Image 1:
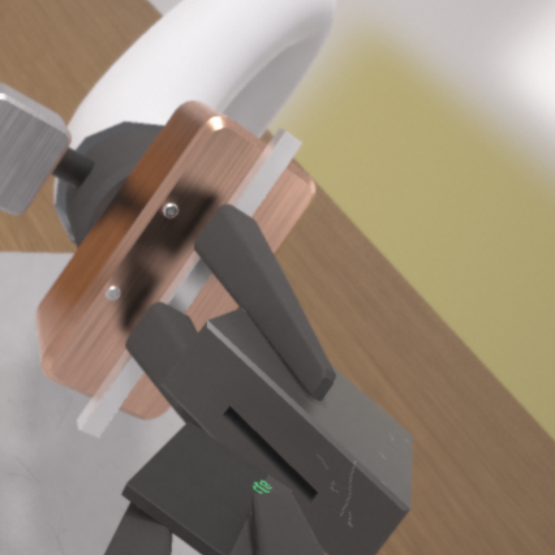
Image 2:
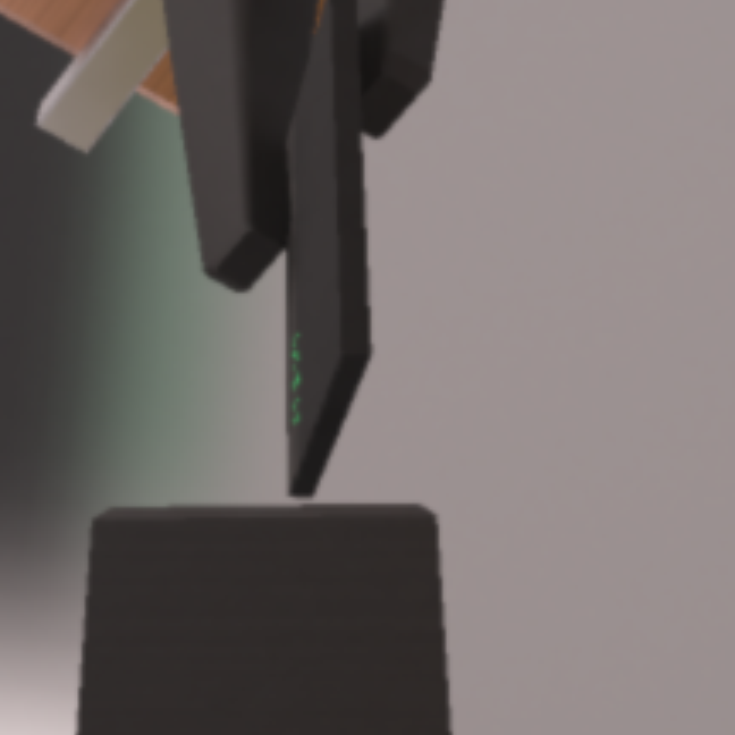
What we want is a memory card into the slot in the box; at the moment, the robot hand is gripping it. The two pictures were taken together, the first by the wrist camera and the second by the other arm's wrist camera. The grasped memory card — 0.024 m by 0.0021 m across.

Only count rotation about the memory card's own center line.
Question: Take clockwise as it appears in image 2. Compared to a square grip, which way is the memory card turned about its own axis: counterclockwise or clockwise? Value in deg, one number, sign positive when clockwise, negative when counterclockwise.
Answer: -27
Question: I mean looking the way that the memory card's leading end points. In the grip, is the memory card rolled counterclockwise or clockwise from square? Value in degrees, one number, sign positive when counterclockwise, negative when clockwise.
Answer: -27
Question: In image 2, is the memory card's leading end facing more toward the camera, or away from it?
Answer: Toward
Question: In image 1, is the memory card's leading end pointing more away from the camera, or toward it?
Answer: Away
